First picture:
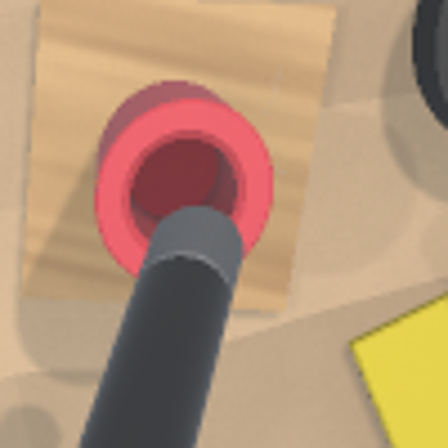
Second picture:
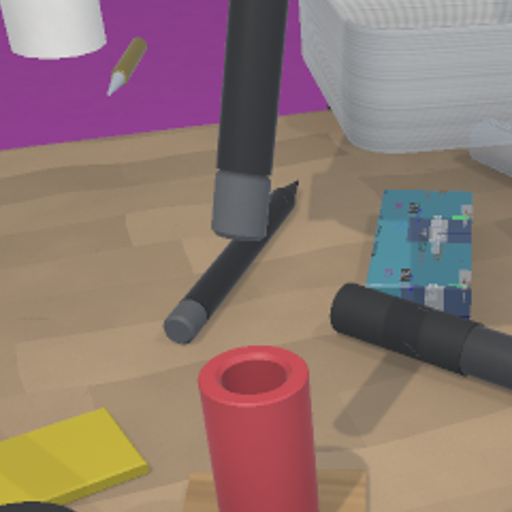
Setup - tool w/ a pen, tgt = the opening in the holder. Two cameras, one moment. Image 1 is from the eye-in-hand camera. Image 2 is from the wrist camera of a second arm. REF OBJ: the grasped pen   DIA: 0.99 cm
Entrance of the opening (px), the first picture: [183, 197]
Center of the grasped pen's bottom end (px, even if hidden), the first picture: [197, 247]
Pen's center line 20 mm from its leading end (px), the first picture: [167, 346]
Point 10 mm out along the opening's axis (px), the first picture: [188, 208]
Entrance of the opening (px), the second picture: [253, 373]
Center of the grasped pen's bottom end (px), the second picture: [238, 237]
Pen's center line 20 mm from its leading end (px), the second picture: [248, 123]
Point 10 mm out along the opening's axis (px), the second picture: [248, 329]
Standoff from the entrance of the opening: 0.0286 m
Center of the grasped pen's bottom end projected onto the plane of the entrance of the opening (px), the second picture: [253, 369]
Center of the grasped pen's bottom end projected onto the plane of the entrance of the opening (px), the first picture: [182, 209]

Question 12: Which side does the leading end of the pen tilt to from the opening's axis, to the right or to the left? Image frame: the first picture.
Right

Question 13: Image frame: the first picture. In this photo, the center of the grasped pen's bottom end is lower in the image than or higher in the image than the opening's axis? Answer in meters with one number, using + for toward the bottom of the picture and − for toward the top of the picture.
0.0014

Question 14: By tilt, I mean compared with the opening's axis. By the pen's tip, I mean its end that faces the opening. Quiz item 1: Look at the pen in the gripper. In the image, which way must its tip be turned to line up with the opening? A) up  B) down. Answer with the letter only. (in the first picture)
B

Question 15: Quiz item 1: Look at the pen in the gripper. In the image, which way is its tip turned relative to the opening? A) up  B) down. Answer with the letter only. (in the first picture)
A
